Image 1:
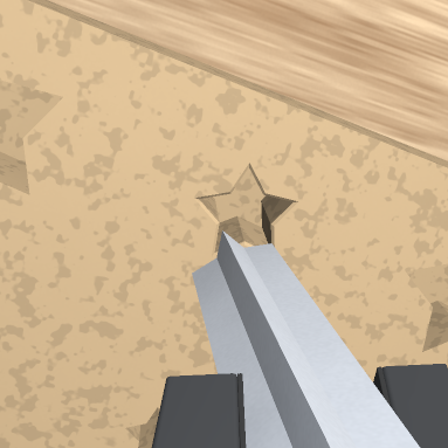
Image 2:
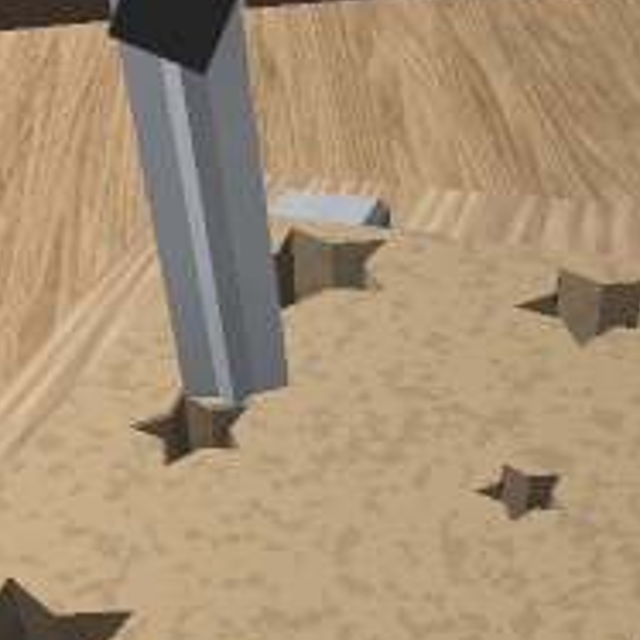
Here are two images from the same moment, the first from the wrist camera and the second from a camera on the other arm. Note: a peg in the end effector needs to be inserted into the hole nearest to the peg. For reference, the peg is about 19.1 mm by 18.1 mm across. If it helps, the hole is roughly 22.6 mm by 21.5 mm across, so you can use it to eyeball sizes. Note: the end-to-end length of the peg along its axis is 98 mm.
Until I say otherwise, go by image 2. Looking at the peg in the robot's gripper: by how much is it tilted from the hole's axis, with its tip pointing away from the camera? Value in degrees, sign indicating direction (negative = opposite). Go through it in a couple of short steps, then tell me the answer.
Tip at (238, 384)
50 mm back along its center line: (195, 113)
If it were straight, that would be at (215, 118)
The difference has a component of 8.4 px away from the camera
At about 2.46 px/mm, that's 8.4 / 2.46 = 3.4 mm
Its rear end leans asin(3.4 / 50) = 4° that way, so its tip points towards the camera
Answer: -4

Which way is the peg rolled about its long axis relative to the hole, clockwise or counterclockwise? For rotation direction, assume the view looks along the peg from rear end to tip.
Counterclockwise

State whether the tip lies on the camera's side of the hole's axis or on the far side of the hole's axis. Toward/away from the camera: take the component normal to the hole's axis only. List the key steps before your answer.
Image 2: tip at (238, 384), hole at (195, 425)
Image 1: tip at (236, 269), hole at (246, 216)
Let g be the gap along the axis, d the offset away from image 2's camera, and s the offset to the right in image 2
s ≈ 8.7 mm
In image 2 it looks 6.5 mm out along the axis: 0.81 g + 0.59 d - 0.01 s = 6.5
In image 1 it looks -5.8 mm across the axis (right is positive): 0.98 d - 0.18 s = -5.8
Solving: g = 11.3 mm, d = -4.3 mm
Answer: Camera's side

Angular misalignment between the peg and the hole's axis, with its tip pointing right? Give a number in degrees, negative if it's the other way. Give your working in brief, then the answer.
Tip at (238, 384)
50 mm back along its center line: (195, 113)
If it were straight, that would be at (215, 118)
The difference has a component of 18.9 px left
At about 6.39 px/mm, that's 18.9 / 6.39 = 3.0 mm
Its rear end leans asin(3.0 / 50) = 3° that way, so its tip points right
Answer: 3
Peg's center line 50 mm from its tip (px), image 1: (280, 362)
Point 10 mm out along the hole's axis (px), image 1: (250, 228)
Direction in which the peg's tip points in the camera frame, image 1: [-0.23, -0.18, 0.96]
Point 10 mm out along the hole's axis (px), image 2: (190, 382)
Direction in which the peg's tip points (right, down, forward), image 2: [0.15, 0.81, 0.56]
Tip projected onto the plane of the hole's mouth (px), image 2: (242, 434)
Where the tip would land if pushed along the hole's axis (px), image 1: (232, 252)
